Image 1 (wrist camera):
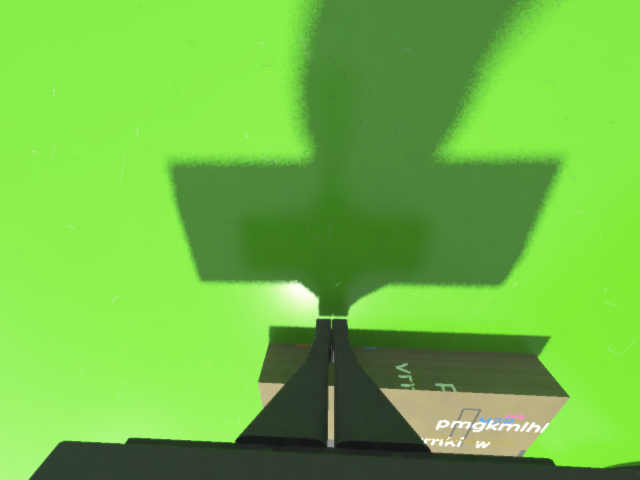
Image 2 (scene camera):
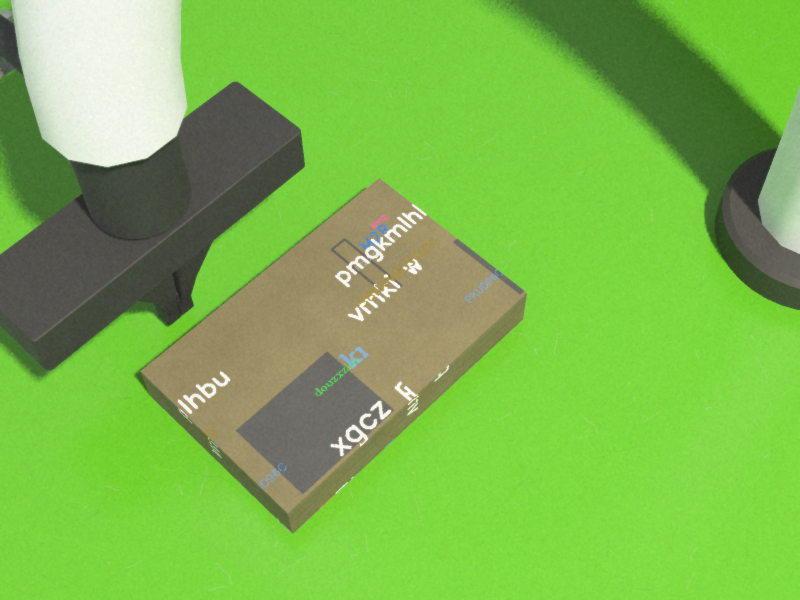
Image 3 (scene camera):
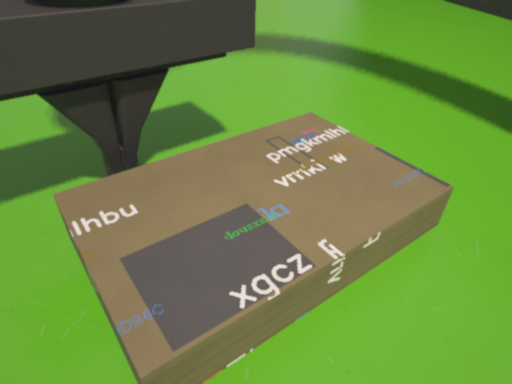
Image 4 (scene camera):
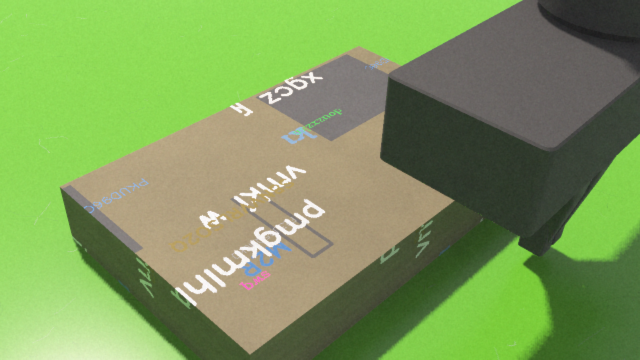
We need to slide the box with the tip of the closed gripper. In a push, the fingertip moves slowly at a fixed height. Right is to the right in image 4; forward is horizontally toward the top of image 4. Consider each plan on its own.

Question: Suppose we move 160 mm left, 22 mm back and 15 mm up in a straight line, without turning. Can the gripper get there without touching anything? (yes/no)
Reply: no

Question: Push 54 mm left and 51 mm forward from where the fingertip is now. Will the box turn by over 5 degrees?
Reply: Yes

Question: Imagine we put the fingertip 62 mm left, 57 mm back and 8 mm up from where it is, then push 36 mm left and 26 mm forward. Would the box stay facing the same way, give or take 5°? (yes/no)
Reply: no

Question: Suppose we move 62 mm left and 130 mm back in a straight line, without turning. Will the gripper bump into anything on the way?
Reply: No.

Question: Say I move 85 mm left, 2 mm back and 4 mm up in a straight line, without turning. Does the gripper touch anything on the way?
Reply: Yes

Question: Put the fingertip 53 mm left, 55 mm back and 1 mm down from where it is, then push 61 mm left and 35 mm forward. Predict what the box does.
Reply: It slides, and turns clockwise by about 30° (seen from above).
